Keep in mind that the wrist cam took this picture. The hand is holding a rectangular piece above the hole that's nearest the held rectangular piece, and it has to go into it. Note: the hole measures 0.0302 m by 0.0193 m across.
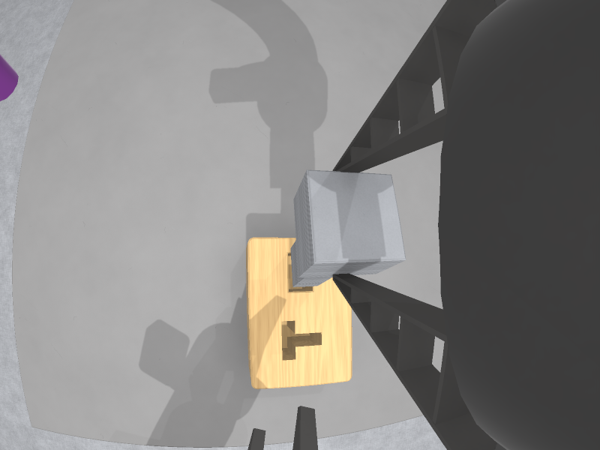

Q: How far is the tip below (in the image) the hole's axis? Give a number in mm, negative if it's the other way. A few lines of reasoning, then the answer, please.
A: Tip at x=303, y=267, hole at x=300, y=272
Gap along the axis ≈ 10.3 mm
Pushed straight in, it lands at x=301, y=267
Its miss has a component of 4.7 px up in the image
Scale that way ≈ 1.27 px/mm
Offset = 4.7 / 1.27 = 3.7 mm
Answer: -3.7

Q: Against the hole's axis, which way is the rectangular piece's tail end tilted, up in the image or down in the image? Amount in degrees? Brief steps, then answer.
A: Tip at x=303, y=267
50 mm back along its center line: x=320, y=250
If it were straight, that would be at x=321, y=265
The difference has a component of 14.6 px up in the image
At about 1.65 px/mm, that's 14.6 / 1.65 = 8.8 mm
Its tail end leans asin(8.8 / 50) = 10° that way, so its tip points down in the image
Answer: 10° up

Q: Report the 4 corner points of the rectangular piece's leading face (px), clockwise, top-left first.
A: x=290, y=248, x=314, y=248, x=317, y=286, x=292, y=287

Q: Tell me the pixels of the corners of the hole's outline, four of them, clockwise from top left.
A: x=288, y=253, x=312, y=253, x=313, y=291, x=288, y=291

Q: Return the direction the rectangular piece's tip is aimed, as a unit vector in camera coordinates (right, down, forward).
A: [-0.19, 0.32, 0.93]

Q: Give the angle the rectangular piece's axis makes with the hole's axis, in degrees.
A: 10
